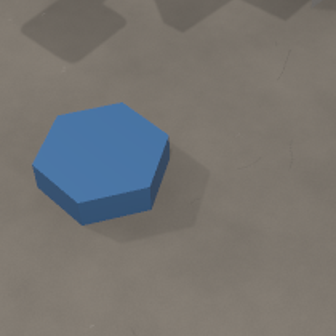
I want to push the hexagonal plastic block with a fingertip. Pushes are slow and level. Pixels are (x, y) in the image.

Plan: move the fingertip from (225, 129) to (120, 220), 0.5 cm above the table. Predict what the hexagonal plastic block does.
It slides, and turns clockwise by about 25° (seen from above).
